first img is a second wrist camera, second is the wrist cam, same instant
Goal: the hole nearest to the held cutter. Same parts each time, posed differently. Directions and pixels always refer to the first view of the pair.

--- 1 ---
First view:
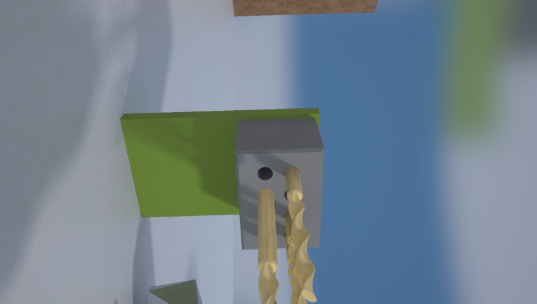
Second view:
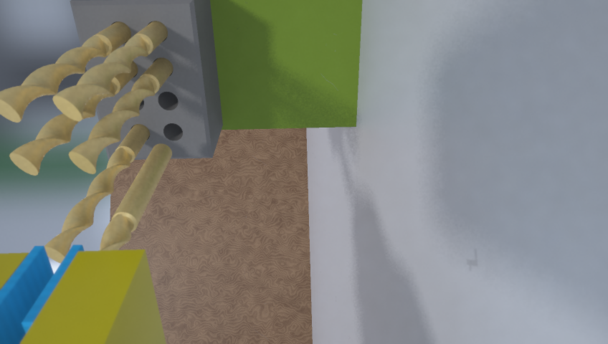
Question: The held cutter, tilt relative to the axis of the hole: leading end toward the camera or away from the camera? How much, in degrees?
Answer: 0.0°
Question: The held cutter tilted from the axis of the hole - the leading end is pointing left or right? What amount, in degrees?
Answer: 0.0°
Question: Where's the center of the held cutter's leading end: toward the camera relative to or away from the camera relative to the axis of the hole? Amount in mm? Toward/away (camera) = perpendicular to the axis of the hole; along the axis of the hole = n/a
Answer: 0 mm
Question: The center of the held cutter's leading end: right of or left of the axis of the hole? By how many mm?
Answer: 0 mm
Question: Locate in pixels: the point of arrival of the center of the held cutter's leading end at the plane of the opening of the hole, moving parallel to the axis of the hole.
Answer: (265, 173)

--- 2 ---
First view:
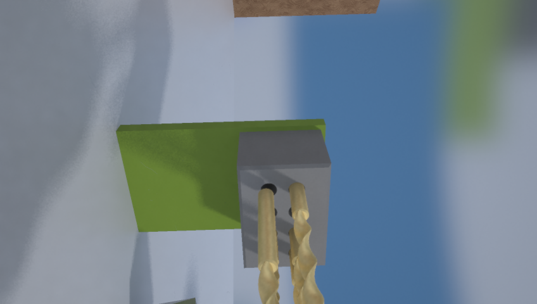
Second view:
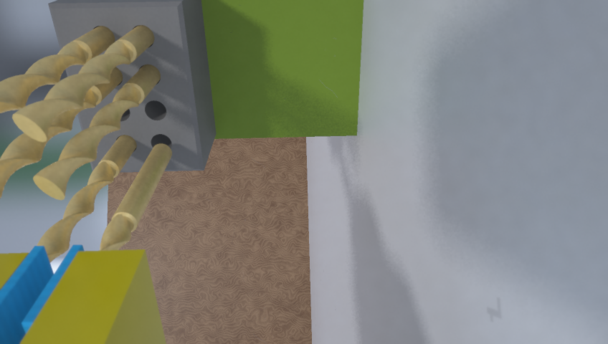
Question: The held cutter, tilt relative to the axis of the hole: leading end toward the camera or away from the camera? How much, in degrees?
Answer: 0.0°
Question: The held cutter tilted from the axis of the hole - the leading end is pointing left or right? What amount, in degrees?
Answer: 0.0°
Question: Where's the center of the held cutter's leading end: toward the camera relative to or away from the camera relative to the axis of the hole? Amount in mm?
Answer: 1 mm toward
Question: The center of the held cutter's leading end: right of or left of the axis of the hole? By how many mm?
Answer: 1 mm left
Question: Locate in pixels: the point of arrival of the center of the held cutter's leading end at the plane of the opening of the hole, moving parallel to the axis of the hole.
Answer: (265, 188)
